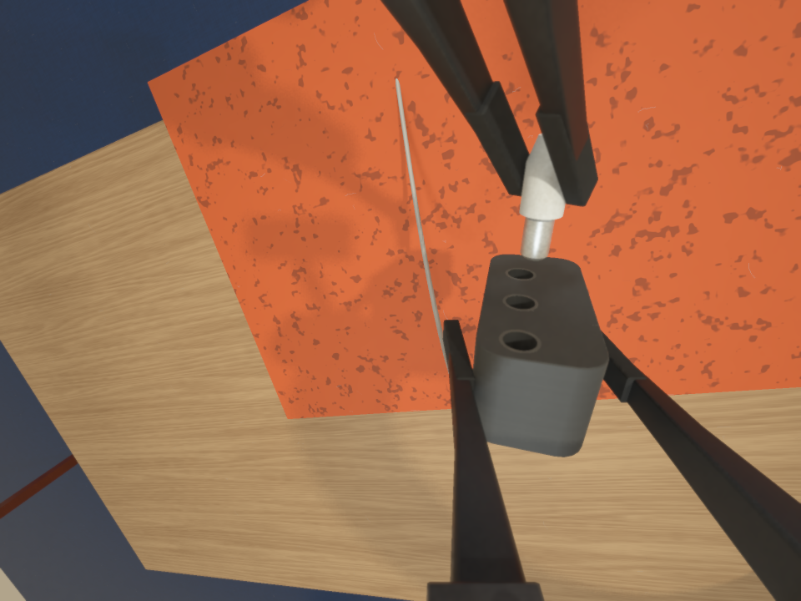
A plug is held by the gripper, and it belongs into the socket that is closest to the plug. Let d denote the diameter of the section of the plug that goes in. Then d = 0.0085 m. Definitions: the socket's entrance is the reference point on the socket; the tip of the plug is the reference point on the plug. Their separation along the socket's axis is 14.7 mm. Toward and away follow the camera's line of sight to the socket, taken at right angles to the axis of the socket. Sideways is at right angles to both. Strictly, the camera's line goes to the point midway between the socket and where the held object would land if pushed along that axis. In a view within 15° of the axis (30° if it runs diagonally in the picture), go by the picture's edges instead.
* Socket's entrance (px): (520, 302)
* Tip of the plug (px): (533, 257)
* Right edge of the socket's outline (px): (535, 304)
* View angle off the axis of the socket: 62°
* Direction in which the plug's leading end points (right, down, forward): [0.02, 0.87, 0.50]
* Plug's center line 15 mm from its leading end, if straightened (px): (541, 209)
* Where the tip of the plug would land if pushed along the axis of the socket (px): (526, 297)

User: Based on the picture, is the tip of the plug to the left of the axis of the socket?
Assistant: No

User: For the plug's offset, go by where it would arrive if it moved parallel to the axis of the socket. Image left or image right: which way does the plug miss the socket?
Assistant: Image right

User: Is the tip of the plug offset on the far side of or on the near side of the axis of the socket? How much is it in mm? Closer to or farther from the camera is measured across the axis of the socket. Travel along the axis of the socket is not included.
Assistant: Far side, 4 mm

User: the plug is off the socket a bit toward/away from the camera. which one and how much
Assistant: away, 4 mm
